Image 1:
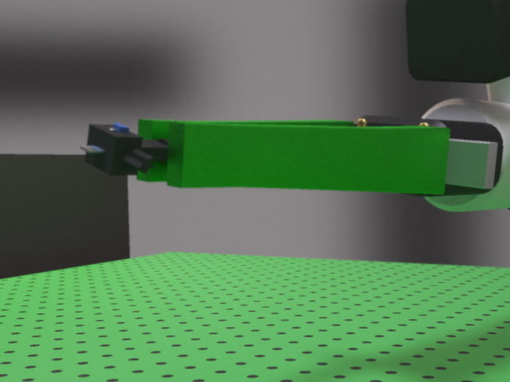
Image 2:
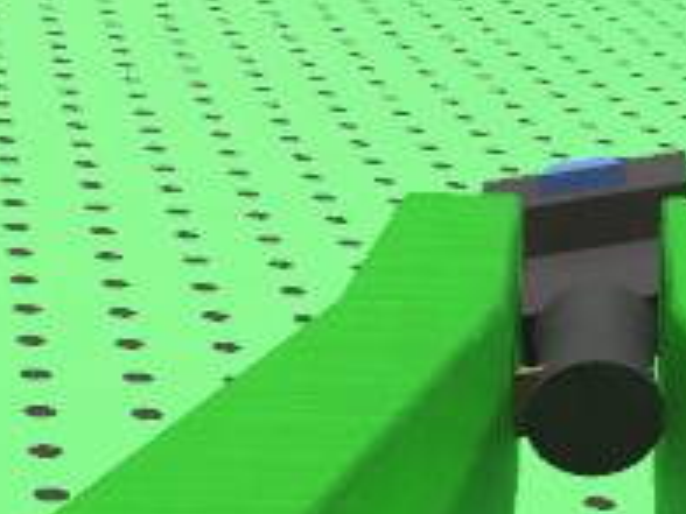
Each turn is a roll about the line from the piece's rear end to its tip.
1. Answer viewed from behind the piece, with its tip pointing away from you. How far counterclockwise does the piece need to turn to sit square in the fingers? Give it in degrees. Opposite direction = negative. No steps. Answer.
-11
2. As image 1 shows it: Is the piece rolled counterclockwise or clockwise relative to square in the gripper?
clockwise
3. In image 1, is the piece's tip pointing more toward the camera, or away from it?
toward
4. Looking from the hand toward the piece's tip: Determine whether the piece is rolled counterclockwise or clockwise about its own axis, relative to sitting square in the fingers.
counterclockwise
